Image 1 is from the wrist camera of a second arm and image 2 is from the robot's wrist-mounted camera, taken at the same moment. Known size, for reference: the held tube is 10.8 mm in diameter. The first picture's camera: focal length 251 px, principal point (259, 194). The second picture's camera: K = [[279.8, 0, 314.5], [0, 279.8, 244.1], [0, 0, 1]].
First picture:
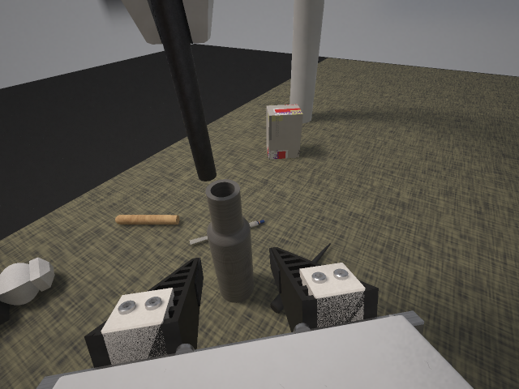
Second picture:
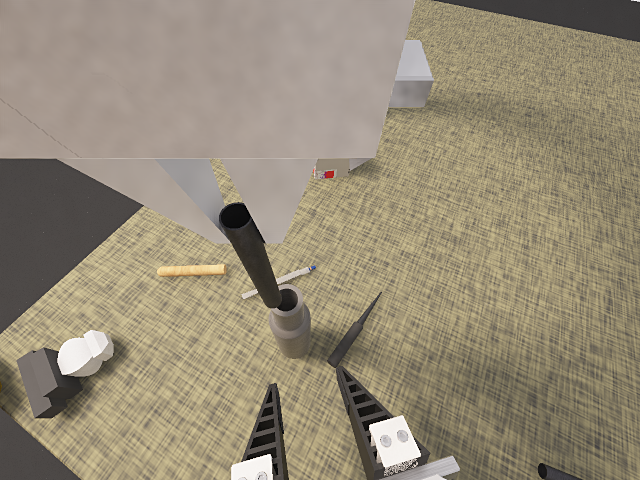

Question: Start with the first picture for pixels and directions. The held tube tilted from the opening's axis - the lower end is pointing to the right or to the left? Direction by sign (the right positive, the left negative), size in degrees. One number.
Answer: 2

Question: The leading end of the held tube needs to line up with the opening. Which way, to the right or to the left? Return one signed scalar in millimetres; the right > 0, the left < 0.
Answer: 7.8

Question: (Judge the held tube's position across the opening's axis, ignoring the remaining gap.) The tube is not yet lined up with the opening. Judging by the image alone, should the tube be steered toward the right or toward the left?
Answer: Toward the right

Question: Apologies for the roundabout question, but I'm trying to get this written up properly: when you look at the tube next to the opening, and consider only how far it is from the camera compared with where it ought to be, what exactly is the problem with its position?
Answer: It's too close to the camera

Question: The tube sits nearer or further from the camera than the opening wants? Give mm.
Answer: Nearer, 3.4 mm.

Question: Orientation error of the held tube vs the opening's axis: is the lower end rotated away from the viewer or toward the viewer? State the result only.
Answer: away
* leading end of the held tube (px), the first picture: (207, 175)
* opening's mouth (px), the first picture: (222, 189)
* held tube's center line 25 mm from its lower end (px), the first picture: (198, 138)
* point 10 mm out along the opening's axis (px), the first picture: (220, 176)
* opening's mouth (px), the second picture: (286, 299)
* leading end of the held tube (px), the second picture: (272, 299)
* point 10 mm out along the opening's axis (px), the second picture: (284, 293)
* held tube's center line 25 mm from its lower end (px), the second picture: (266, 285)
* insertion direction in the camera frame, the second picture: [-0.01, 0.53, 0.85]
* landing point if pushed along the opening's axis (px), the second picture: (275, 308)
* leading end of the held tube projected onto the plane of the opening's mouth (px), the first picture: (211, 194)

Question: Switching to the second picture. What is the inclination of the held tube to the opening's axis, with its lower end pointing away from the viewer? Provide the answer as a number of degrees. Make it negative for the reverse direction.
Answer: 3
